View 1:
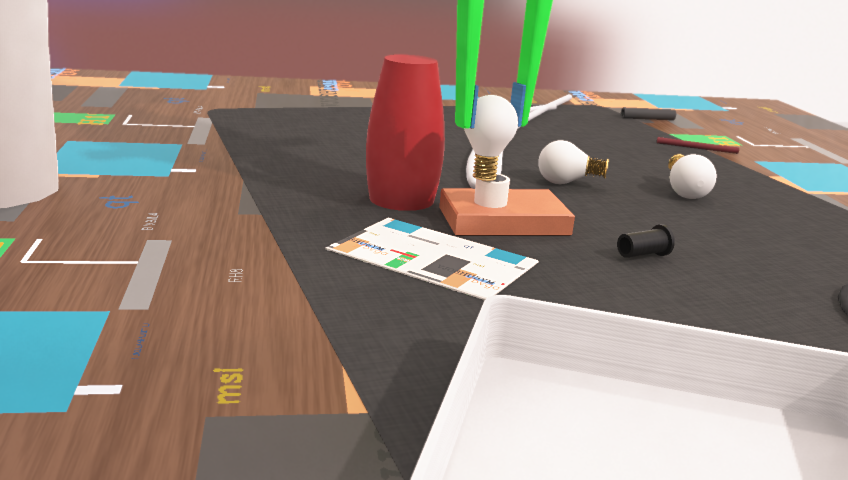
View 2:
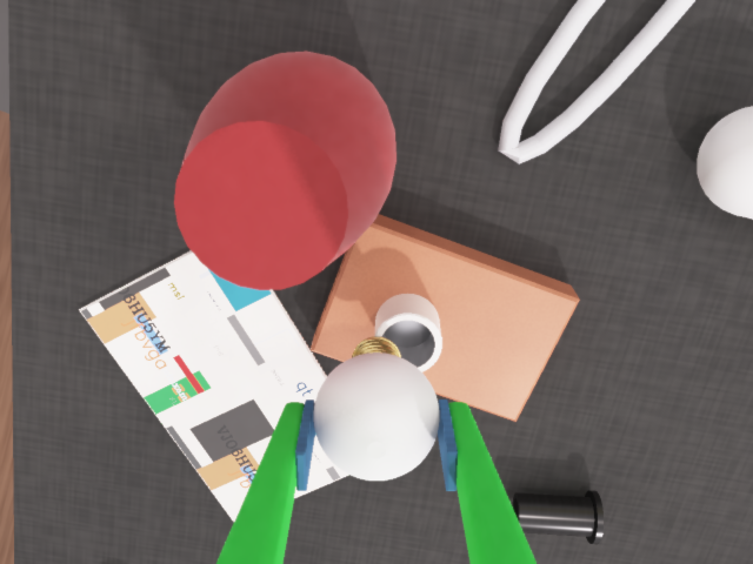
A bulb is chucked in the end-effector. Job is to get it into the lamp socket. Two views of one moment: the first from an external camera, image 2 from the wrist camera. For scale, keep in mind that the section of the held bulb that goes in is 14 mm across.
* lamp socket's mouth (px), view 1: (493, 177)
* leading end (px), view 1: (484, 177)
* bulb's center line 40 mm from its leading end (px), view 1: (492, 107)
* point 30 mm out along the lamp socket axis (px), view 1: (498, 126)
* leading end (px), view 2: (376, 358)
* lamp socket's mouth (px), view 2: (407, 345)
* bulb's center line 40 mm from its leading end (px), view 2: (376, 434)
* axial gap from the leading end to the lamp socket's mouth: 2 mm
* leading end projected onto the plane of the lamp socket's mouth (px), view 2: (376, 355)
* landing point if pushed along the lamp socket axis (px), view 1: (483, 180)

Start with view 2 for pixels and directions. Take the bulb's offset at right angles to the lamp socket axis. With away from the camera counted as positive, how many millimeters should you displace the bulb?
-3 mm

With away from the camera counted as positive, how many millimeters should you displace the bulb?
-3 mm

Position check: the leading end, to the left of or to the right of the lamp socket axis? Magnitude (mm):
left, 9 mm

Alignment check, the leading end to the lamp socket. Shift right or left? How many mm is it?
right, 9 mm

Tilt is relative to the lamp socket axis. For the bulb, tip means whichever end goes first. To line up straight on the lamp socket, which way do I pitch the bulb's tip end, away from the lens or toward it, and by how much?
Toward the lens, 2°

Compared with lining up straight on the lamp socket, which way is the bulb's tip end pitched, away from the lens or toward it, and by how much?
Away from the lens, 2°

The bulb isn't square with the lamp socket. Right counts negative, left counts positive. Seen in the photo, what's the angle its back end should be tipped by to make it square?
2°
